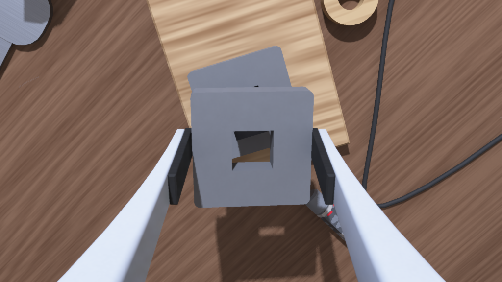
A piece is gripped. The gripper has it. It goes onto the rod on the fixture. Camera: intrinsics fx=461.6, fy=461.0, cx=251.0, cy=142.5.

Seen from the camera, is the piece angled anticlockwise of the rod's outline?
No
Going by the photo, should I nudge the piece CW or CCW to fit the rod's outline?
Nudge it 16° CCW.
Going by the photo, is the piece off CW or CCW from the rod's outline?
It's off 16° CW.
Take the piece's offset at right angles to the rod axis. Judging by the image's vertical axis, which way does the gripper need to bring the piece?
Up
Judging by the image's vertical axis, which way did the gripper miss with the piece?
Down
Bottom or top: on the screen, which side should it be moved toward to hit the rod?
top
